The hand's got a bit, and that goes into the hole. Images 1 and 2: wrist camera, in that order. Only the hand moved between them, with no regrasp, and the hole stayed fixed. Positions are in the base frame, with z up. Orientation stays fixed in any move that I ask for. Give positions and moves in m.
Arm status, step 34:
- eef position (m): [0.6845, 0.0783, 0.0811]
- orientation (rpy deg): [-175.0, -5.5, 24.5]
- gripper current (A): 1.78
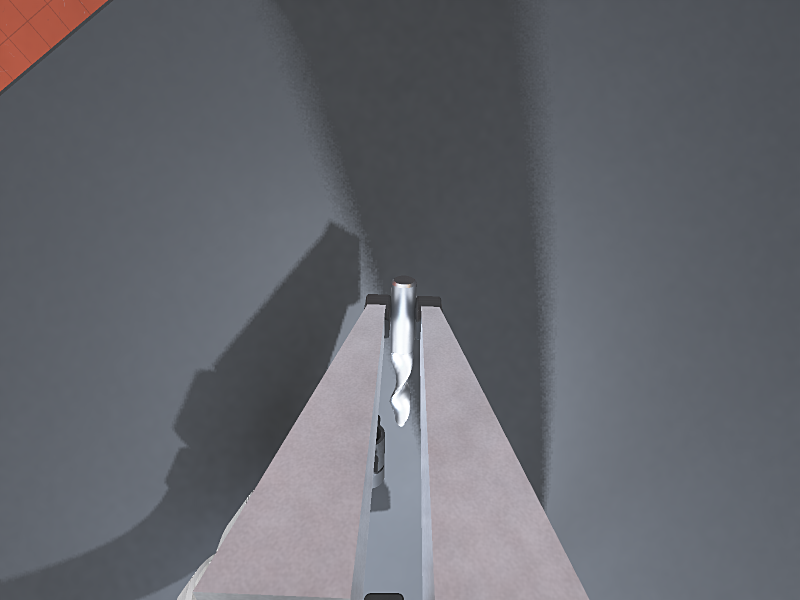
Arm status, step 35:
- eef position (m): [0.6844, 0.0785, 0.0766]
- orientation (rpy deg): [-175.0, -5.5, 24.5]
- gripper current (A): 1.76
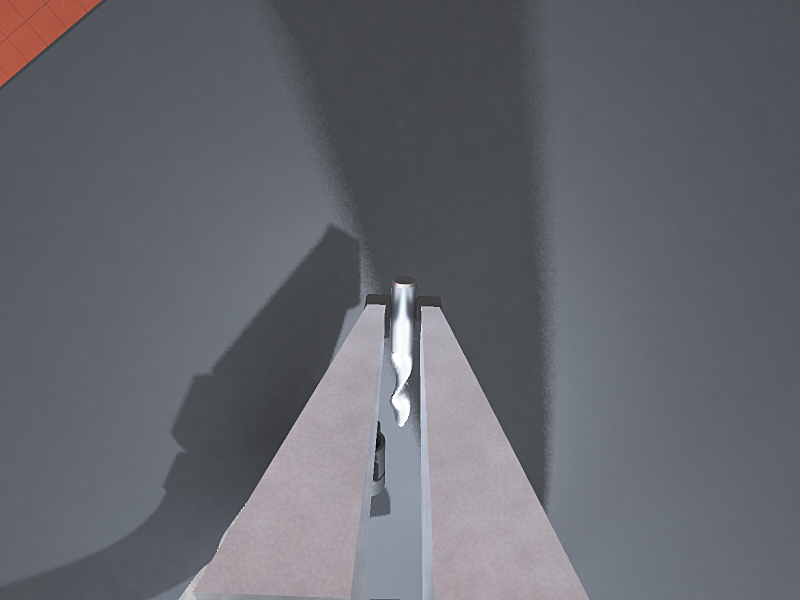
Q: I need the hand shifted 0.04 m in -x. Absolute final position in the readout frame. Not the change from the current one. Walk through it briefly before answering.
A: Now at [0.6844, 0.0785, 0.0766]
Move by [-0.0400, 0.0000, 0.0000]
x: 0.6844 - 0.0400 = 0.6444
y: 0.0785 + 0.0000 = 0.0785
z: 0.0766 + 0.0000 = 0.0766
Final answer: [0.6444, 0.0785, 0.0766]

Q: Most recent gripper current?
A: 1.76 A
